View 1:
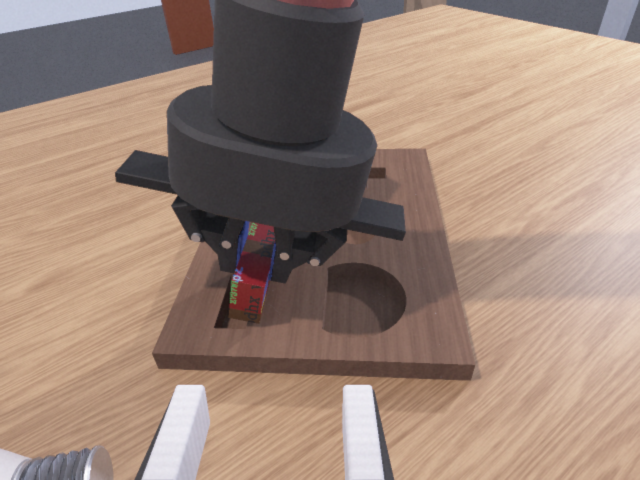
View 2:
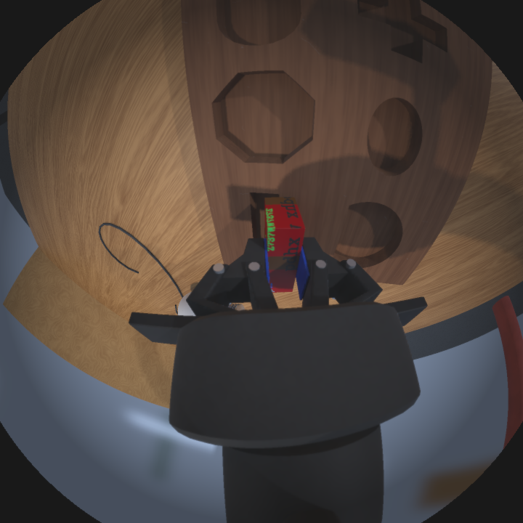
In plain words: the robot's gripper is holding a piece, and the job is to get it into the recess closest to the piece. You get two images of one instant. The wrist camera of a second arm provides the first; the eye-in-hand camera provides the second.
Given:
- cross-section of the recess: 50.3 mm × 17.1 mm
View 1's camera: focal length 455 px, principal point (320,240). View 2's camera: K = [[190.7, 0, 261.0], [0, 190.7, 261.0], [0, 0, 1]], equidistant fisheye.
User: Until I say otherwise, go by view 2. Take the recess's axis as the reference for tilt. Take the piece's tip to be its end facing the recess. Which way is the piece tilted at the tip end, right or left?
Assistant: Left
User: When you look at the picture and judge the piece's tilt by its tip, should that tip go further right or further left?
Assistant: The tip should go further right.
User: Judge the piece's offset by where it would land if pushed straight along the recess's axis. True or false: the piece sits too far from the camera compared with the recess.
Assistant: False
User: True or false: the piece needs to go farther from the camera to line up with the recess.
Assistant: True
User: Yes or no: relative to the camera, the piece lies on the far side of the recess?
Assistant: No
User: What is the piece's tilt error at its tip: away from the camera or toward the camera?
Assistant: The tip is off by 3° away from the camera.
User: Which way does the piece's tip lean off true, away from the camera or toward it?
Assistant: Away
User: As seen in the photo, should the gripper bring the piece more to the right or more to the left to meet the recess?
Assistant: It should bring it more to the left.
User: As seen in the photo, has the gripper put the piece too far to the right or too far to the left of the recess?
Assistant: It has put it too far to the right.
